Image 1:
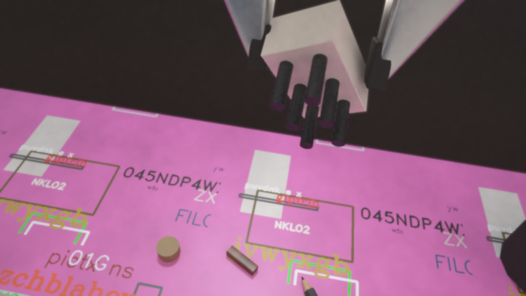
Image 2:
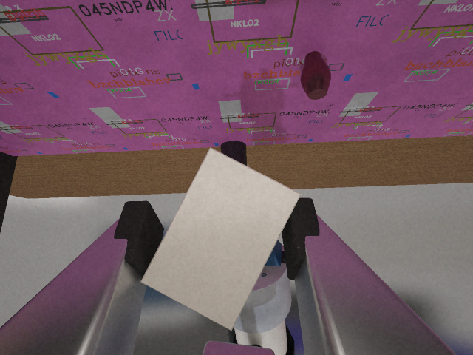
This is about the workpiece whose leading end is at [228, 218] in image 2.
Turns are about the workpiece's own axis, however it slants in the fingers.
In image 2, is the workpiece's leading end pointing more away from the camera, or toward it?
Away

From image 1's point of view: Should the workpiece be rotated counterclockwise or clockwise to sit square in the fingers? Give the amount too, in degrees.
28.4 deg clockwise

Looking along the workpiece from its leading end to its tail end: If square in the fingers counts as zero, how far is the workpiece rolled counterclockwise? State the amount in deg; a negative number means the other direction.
+28.4
